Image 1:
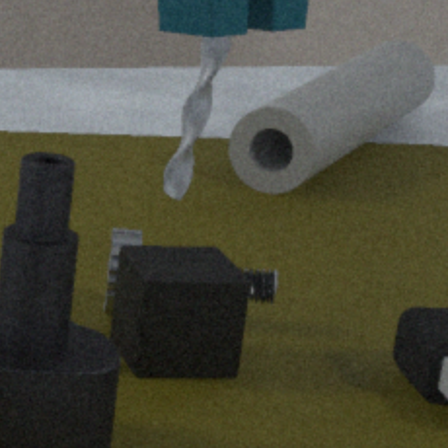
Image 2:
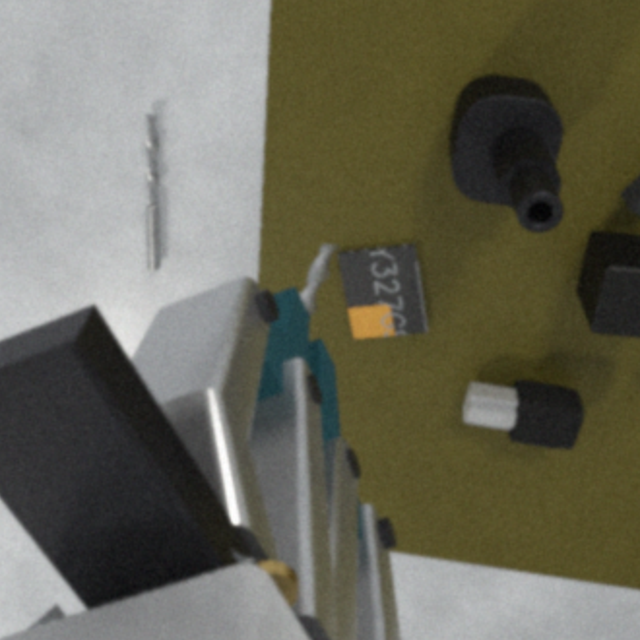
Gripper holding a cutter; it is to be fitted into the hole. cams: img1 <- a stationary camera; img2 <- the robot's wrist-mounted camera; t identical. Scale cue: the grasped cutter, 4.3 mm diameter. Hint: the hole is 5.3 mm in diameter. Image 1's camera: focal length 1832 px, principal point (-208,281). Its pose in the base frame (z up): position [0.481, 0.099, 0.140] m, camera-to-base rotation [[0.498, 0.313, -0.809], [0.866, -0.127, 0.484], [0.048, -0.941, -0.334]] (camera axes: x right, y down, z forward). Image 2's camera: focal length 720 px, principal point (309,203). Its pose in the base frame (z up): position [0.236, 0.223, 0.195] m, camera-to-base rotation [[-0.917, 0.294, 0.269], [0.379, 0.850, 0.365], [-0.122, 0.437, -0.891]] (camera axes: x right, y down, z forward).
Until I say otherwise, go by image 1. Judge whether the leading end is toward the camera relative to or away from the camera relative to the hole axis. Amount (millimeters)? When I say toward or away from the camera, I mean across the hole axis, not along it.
toward, 39.4 mm
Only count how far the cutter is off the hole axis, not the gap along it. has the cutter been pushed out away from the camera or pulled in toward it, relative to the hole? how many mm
pulled in toward the camera, 39.4 mm
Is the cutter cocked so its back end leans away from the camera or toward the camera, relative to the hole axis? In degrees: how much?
toward, 5 deg
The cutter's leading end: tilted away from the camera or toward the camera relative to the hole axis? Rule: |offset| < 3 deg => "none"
away
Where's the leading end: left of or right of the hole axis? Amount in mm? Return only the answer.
right, 20.8 mm
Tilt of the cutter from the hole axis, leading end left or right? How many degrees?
left, 8 deg
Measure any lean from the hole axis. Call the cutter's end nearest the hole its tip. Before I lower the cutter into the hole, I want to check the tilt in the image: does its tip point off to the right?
No
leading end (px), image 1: (172,193)
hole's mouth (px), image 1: (48,158)
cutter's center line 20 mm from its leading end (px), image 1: (207,73)
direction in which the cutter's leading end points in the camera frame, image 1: [-0.17, 0.88, 0.44]
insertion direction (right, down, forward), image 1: [-0.05, 0.94, 0.33]
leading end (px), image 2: (329,247)
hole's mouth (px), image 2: (540,213)
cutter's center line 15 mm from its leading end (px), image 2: (312,291)
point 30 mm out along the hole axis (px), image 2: (568,290)
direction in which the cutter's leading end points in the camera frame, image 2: [0.25, -0.52, 0.82]
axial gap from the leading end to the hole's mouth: 7.0 mm
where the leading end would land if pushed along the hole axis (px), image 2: (332,232)
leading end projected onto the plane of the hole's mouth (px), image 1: (167,236)
